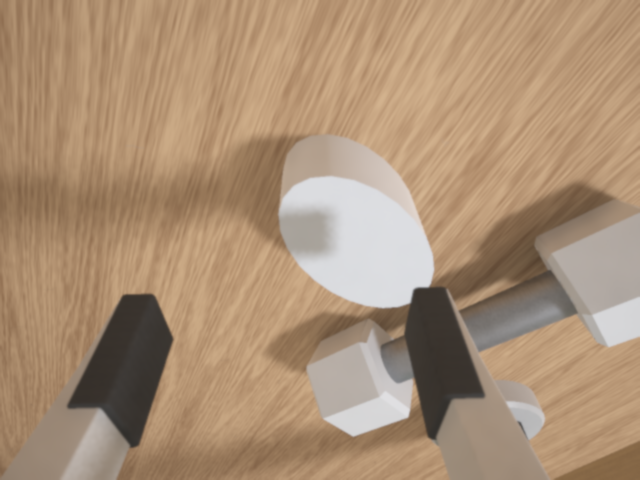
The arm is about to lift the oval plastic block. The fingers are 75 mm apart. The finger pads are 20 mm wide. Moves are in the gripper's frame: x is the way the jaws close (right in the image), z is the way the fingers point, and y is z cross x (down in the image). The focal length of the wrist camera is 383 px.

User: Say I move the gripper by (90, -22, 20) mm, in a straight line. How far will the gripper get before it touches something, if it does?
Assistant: All the way
